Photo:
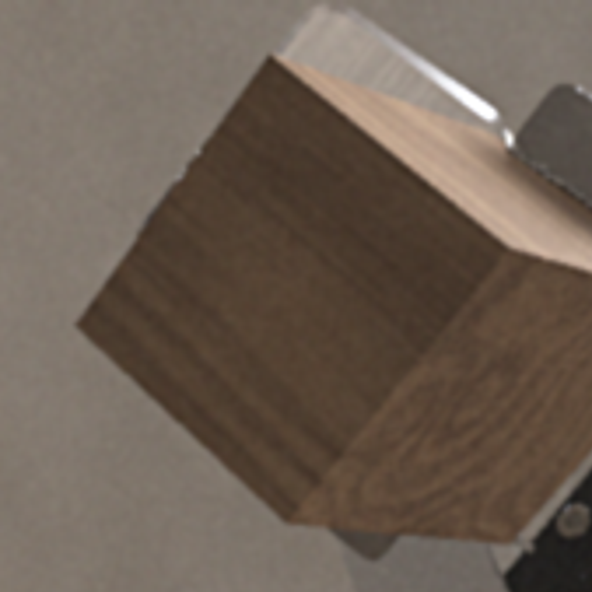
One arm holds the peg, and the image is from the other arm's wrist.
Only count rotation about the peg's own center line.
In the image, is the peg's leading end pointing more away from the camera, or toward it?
Toward

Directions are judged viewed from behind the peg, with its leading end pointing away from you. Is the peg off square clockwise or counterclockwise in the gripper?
Counterclockwise

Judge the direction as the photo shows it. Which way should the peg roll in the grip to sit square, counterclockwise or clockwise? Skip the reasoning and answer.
Counterclockwise

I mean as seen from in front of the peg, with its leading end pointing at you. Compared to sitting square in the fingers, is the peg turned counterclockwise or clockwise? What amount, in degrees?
Clockwise, 4.2 deg

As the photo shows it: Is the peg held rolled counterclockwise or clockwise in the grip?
Clockwise
